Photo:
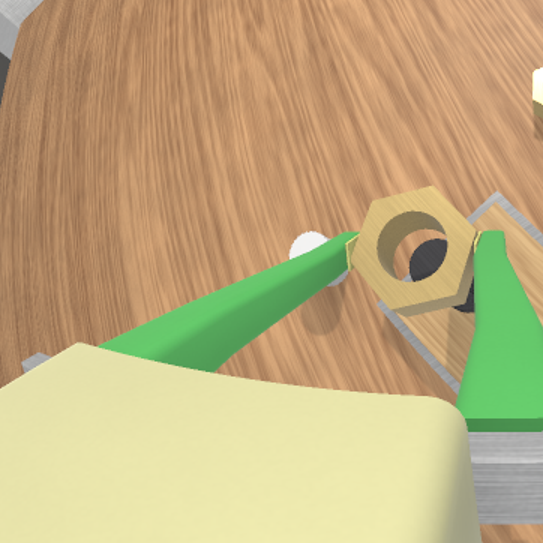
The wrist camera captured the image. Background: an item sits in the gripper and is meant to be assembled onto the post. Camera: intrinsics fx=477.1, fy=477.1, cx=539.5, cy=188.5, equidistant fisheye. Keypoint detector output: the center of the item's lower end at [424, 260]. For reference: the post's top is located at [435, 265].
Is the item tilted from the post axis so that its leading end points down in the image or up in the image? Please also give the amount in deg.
2° down

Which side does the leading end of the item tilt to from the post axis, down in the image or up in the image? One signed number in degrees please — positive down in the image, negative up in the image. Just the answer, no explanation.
2

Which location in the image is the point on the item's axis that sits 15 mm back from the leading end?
[415, 250]

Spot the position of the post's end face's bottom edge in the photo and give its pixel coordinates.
[434, 292]

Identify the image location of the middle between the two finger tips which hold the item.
[421, 244]

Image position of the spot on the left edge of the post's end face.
[410, 265]

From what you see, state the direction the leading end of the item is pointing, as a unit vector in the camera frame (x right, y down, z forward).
[-0.01, 0.37, 0.93]

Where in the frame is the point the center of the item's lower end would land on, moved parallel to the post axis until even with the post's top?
[435, 269]
